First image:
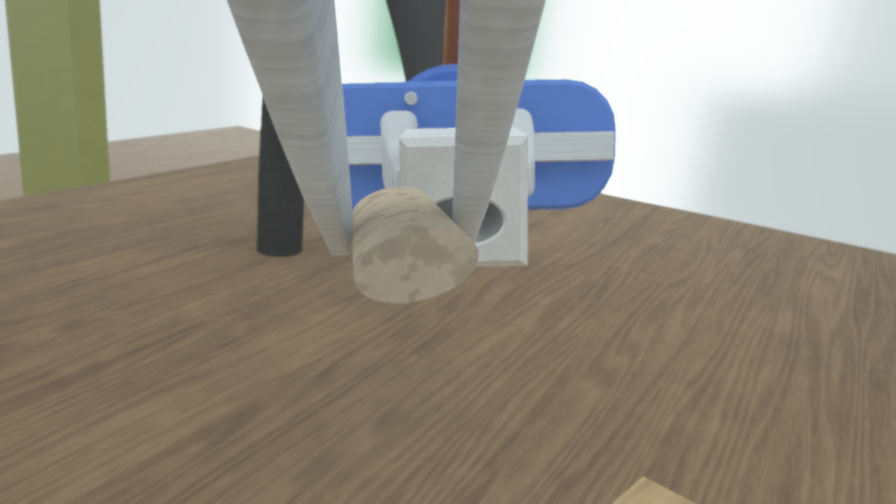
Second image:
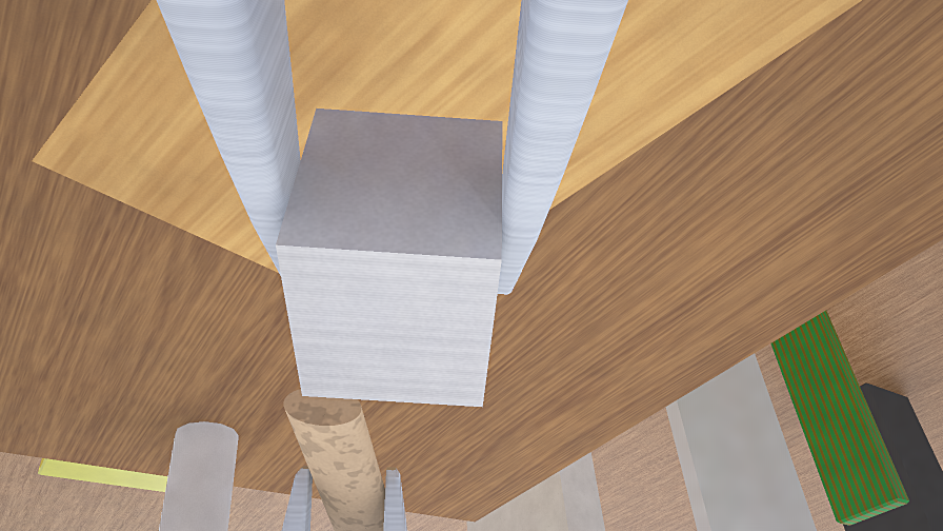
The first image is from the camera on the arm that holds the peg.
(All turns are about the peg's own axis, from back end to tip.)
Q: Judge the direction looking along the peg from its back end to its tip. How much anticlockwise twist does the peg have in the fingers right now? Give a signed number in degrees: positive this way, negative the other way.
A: 15
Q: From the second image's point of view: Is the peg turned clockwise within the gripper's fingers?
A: yes
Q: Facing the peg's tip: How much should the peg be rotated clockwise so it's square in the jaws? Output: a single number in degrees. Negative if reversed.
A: -15
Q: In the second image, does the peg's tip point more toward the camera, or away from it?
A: toward
